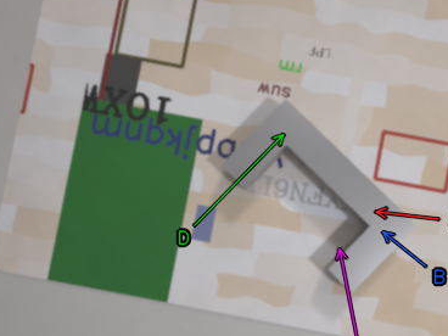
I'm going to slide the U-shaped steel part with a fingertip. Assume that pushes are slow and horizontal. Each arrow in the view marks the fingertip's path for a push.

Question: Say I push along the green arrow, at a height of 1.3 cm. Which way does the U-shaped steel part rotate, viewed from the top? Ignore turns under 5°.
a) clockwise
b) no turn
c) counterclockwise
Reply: a
